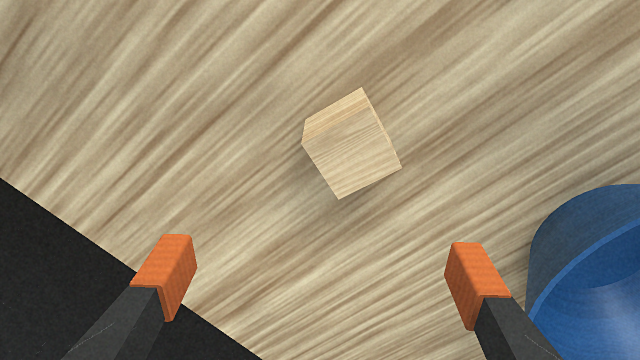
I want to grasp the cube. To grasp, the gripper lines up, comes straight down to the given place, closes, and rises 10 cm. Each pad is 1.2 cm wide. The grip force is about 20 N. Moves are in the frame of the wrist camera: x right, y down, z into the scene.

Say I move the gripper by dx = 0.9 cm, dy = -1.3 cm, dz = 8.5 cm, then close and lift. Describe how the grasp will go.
The fingers miss it, and close on air.
